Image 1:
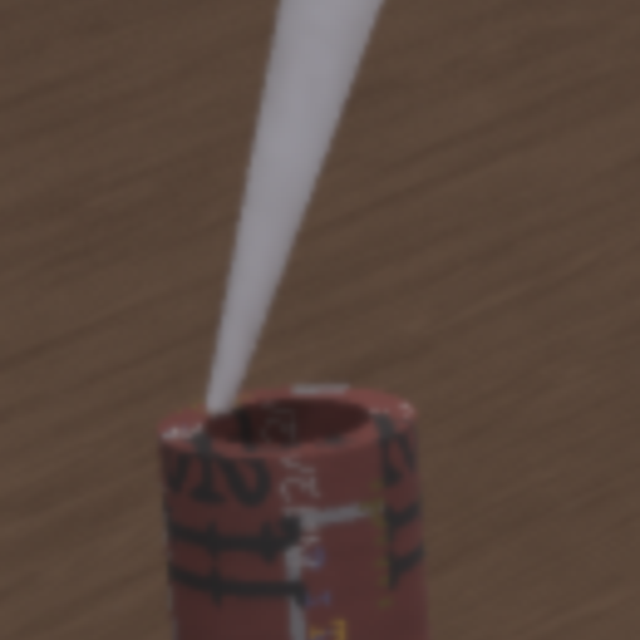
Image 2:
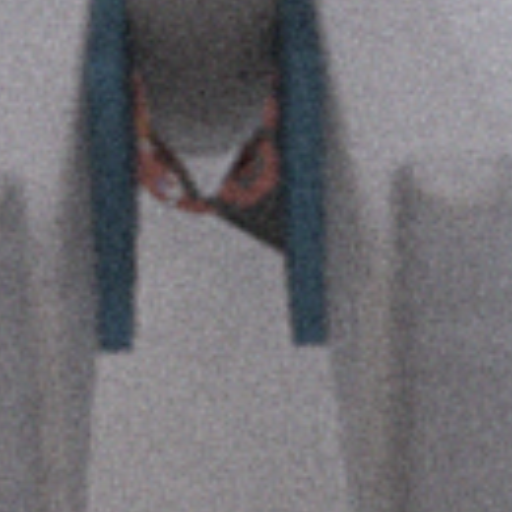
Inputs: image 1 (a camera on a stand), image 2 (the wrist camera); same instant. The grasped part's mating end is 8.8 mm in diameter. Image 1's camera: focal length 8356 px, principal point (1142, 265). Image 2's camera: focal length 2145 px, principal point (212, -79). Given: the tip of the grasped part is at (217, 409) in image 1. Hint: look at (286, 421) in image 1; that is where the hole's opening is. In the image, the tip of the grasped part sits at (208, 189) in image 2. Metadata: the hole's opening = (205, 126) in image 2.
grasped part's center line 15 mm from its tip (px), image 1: (274, 202)
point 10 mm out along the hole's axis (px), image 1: (277, 284)
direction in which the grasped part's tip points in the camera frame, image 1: [-0.27, 0.96, 0.05]
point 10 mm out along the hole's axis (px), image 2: (199, 143)
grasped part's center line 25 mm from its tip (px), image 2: (206, 139)
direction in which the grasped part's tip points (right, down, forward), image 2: [0.00, 0.30, 0.96]
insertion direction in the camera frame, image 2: [0.06, -0.07, 1.00]
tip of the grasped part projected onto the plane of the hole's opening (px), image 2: (209, 184)
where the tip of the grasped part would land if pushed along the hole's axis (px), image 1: (220, 440)

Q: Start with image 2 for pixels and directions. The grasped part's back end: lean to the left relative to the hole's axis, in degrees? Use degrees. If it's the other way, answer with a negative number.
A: -3

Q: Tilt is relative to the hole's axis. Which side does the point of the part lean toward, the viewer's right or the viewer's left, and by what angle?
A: The viewer's left, 3°

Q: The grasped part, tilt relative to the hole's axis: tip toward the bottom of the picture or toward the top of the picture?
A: down

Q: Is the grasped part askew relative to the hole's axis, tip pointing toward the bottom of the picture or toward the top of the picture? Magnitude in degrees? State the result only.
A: 21° down

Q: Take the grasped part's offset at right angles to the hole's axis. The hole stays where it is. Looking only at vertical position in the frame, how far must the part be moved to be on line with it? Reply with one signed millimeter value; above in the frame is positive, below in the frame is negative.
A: +6.0 mm

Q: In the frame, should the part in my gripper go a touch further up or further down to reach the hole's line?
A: up

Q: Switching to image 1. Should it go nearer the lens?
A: No

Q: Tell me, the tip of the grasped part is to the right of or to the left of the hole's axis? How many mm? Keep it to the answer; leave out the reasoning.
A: 4.7 mm left

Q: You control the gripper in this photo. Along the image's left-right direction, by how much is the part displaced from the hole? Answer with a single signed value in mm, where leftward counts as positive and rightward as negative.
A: +4.7 mm
